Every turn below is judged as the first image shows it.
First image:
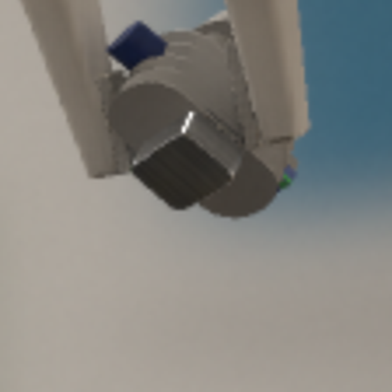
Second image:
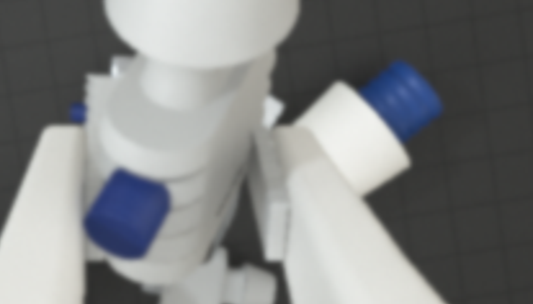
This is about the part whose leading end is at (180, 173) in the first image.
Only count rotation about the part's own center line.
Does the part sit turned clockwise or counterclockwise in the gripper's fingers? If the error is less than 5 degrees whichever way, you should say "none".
Counterclockwise
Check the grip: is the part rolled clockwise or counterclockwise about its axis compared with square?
Counterclockwise
